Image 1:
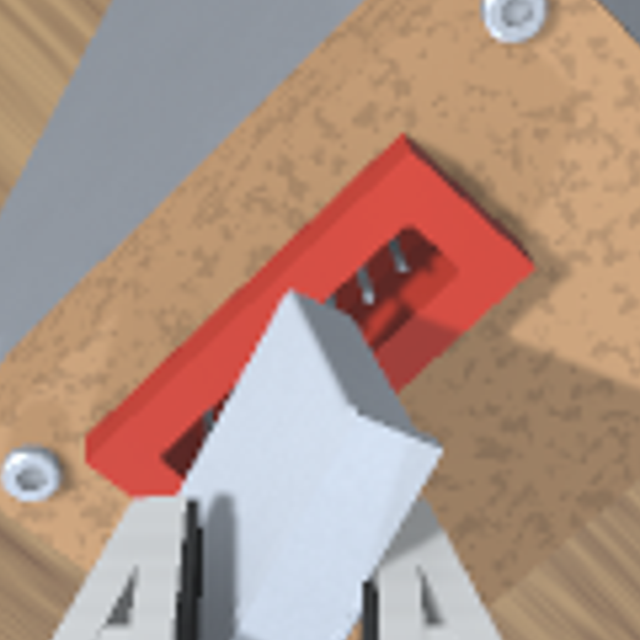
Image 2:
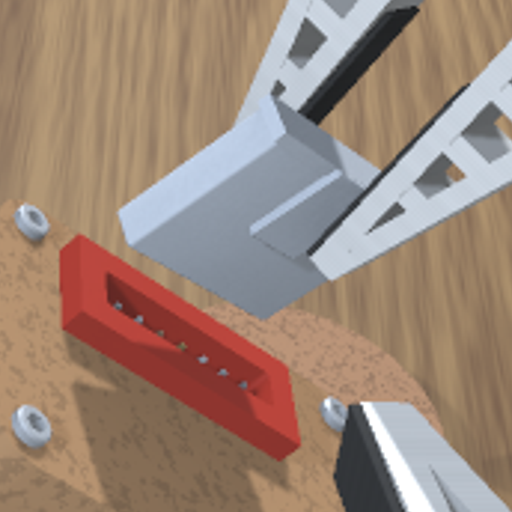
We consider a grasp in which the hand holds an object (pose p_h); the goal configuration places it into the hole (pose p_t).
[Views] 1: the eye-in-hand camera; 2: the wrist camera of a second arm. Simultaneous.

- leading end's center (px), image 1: (236, 457)
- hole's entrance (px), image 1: (307, 366)
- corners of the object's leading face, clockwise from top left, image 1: (288, 287), (355, 316), (188, 617), (122, 593)
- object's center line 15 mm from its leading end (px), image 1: (264, 540)
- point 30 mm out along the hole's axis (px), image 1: (351, 553)
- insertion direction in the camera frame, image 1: [-0.11, -0.46, 0.88]
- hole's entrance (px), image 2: (190, 339)
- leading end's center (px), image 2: (192, 268)
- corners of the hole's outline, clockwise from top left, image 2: (105, 269), (268, 373), (274, 408), (107, 303)
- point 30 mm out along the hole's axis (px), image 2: (342, 219)
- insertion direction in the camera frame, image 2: [-0.58, 0.59, 0.56]
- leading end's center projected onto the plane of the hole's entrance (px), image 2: (149, 303)
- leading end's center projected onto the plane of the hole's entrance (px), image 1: (229, 406)

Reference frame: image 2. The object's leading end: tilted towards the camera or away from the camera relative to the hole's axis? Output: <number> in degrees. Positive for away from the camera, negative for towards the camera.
-4.3

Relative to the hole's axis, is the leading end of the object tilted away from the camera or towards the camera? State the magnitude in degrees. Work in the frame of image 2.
4.3° towards

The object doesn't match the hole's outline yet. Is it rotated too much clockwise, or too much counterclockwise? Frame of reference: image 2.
It's rotated too much counterclockwise.

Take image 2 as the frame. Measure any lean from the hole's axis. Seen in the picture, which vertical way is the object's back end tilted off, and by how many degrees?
Down, 5.2°

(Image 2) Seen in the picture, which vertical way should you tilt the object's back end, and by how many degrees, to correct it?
Up, 5.2°

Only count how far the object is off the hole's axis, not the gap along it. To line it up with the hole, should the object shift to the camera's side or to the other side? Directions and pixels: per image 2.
the other side

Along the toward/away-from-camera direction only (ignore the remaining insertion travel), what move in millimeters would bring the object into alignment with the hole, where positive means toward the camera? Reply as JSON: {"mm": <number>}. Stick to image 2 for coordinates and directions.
{"mm": -2.5}

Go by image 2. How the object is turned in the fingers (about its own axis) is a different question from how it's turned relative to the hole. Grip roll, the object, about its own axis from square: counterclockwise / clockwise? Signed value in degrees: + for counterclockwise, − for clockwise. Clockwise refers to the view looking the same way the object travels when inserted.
-28.2
